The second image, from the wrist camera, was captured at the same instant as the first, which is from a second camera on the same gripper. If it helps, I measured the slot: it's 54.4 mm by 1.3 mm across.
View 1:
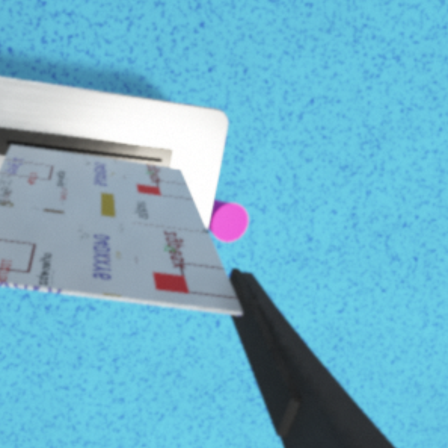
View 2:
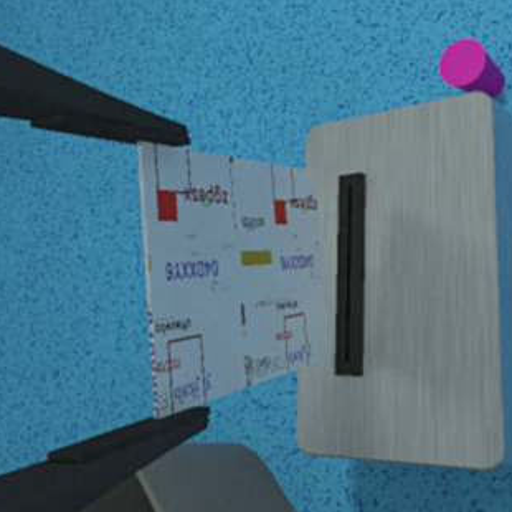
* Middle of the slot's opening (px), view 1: (87, 151)
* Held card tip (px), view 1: (97, 157)
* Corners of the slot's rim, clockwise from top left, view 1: (9, 140), (159, 158), (158, 162), (9, 144)
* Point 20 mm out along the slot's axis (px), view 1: (101, 159)
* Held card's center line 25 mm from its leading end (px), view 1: (97, 184)
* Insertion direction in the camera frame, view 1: [-0.23, -0.33, 0.91]
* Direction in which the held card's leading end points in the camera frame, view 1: [0.00, -0.49, 0.87]
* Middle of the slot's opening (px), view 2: (348, 271)
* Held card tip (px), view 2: (320, 263)
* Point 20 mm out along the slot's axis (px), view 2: (310, 260)
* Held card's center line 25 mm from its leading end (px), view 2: (283, 266)
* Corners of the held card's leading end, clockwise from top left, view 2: (311, 176), (314, 176), (330, 352), (327, 352)
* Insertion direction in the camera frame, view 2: [0.61, 0.24, 0.75]
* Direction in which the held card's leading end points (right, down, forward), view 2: [0.45, 0.06, 0.89]
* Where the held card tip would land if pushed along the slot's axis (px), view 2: (349, 271)
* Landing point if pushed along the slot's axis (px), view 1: (86, 152)
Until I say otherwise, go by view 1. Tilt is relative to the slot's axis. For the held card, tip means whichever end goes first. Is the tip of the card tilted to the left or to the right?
The tip is tilted to the right.
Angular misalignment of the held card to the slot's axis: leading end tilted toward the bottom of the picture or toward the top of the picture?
Up
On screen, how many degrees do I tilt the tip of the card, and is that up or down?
9°, down
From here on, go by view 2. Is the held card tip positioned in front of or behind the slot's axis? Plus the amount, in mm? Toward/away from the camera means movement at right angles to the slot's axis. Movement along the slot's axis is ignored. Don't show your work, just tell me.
0 mm
